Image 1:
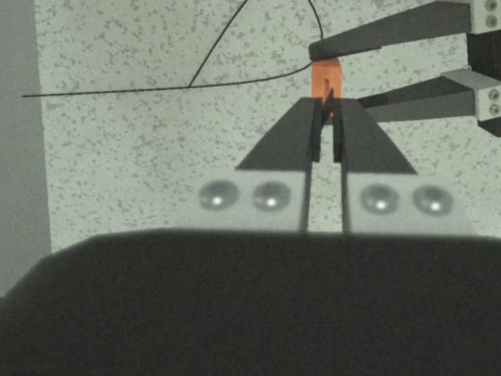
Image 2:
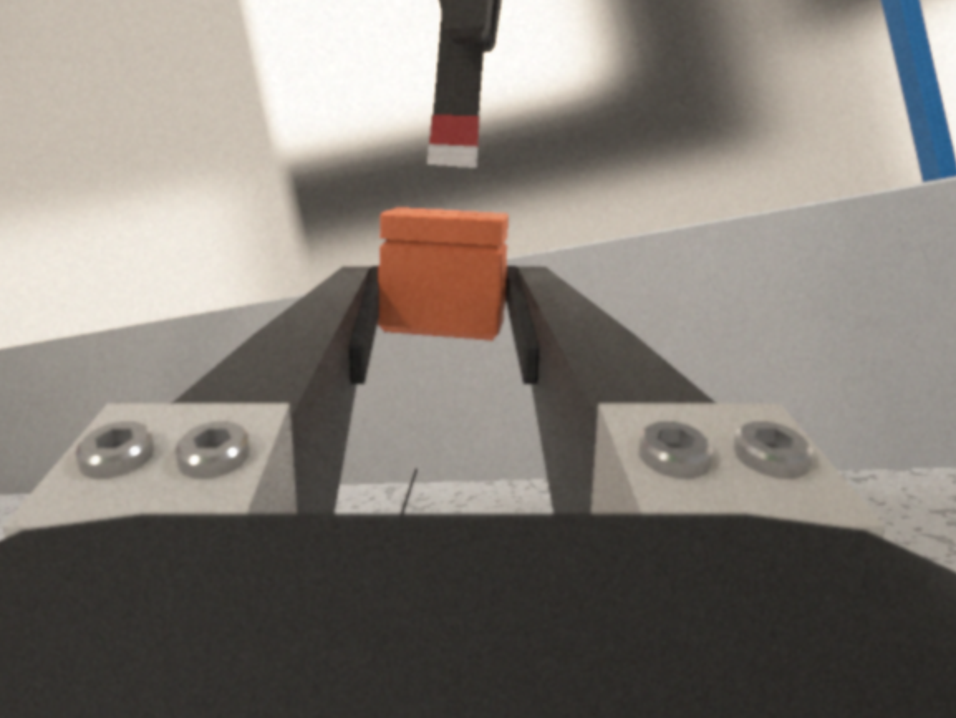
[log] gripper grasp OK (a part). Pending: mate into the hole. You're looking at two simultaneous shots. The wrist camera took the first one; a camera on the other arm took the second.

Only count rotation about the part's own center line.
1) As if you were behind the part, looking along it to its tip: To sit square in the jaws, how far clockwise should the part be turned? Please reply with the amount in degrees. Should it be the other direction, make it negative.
-27
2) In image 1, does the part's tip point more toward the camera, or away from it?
Away
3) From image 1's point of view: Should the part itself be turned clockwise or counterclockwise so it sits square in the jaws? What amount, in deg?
Counterclockwise, 27°
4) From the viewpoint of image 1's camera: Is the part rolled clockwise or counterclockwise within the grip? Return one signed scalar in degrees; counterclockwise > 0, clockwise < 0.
-27
